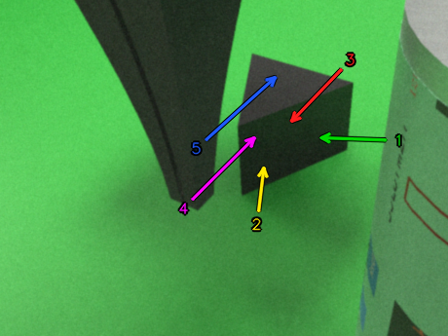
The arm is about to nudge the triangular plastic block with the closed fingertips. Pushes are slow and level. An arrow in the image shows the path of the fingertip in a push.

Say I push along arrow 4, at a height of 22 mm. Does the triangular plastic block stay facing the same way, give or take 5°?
Yes
